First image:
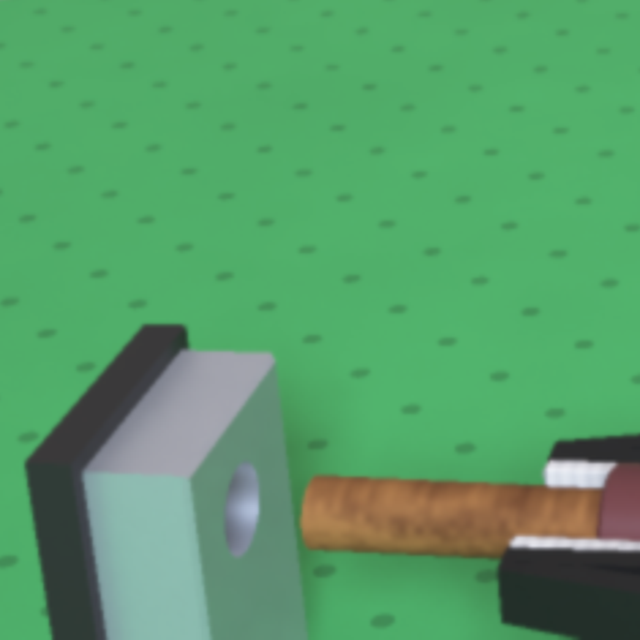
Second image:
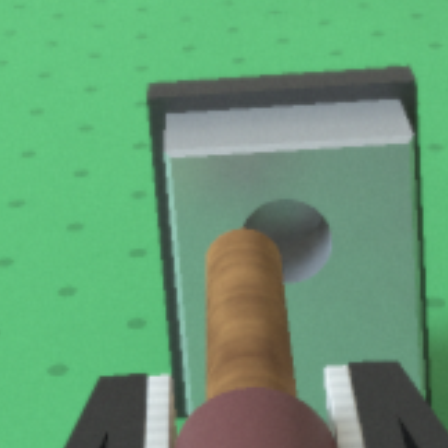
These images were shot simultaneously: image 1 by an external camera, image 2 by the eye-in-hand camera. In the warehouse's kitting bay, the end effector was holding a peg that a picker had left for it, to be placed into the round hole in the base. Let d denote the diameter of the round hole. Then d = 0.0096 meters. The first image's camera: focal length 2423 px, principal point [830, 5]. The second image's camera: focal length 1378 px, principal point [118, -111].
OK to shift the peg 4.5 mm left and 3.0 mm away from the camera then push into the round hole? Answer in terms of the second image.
Not yet. That move goes the wrong way. Move the peg 4.5 mm right and 3.0 mm away from the camera. Then guide it straight in.
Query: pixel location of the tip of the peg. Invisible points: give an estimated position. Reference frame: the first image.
[314, 512]
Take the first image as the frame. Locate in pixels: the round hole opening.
[242, 509]
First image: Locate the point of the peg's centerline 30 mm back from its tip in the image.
[609, 526]
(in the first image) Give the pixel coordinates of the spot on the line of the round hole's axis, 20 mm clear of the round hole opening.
[431, 517]
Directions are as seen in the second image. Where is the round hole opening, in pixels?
[285, 241]
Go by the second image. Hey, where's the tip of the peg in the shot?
[243, 263]
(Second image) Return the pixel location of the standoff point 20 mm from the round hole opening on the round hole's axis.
[300, 346]
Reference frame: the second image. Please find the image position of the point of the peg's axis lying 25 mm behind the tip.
[252, 416]
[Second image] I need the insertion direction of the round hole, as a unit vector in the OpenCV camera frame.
[0.05, -0.22, 0.97]
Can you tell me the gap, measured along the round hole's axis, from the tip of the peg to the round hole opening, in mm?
9.5 mm
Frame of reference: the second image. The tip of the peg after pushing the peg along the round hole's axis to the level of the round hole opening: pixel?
[239, 219]
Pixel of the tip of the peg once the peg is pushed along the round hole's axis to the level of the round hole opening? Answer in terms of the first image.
[222, 508]
